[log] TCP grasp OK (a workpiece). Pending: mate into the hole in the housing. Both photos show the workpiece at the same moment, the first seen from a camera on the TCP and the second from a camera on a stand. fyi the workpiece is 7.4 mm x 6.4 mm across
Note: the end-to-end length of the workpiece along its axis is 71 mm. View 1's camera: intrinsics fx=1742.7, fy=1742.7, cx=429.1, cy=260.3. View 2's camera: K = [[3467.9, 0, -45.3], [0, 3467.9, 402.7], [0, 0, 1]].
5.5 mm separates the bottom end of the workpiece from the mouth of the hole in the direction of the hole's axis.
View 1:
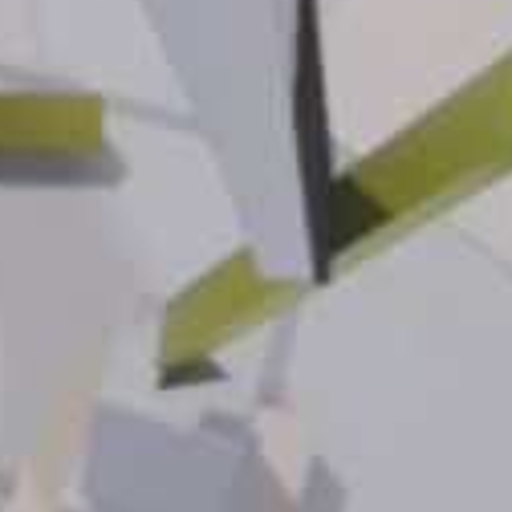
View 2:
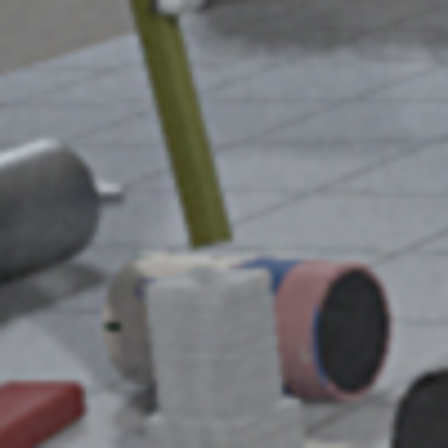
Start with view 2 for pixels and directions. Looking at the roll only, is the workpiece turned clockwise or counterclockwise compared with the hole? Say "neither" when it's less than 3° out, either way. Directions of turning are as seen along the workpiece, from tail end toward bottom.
Counterclockwise
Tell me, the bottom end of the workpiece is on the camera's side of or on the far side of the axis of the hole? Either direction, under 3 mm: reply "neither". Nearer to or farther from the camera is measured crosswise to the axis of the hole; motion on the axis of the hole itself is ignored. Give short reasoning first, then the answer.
View 2: bottom at (213, 244), hole at (207, 277)
View 1: bottom at (178, 341), hole at (189, 364)
Let g be the gap along the axis, d the offset away from view 2's camera, and s the offset to the right in view 2
s ≈ 1.7 mm
In view 2 it looks 5.4 mm out along the axis: 0.98 g + 0.21 d = 5.4
In view 1 it looks 2.0 mm out along the axis: 0.48 g - 0.75 d - 0.46 s = 2.0
Solving: g = 5.5 mm, d = -0.2 mm
Answer: neither
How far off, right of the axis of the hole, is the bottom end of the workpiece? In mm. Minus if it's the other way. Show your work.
Bottom at (213, 244), hole at (207, 277)
Gap along the axis ≈ 5.5 mm
Pushed straight in, it lands at (217, 276)
Its miss has a component of 10.1 px right
Scale that way ≈ 5.95 px/mm
Offset = 10.1 / 5.95 = 1.7 mm
Answer: 1.7
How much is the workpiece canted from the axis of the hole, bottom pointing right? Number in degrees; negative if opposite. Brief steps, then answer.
Bottom at (213, 244)
30 mm back along its center line: (170, 73)
If it were straight, that would be at (193, 68)
The difference has a component of 23.6 px left
At about 5.98 px/mm, that's 23.6 / 5.98 = 3.9 mm
Its tail end leans asin(3.9 / 30) = 7° that way, so its bottom points right
Answer: 7
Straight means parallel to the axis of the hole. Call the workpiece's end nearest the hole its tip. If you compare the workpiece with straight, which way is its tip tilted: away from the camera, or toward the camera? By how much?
Toward the camera, 19 degrees
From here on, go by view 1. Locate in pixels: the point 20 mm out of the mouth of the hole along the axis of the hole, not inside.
(211, 264)
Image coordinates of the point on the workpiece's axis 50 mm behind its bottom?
(395, 199)
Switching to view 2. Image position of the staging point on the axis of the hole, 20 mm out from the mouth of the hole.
(193, 161)
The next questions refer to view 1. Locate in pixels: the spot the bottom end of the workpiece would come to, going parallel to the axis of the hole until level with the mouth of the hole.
(173, 367)
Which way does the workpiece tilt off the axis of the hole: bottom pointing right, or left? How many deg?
Left, 16°
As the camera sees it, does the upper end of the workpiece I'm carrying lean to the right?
Yes
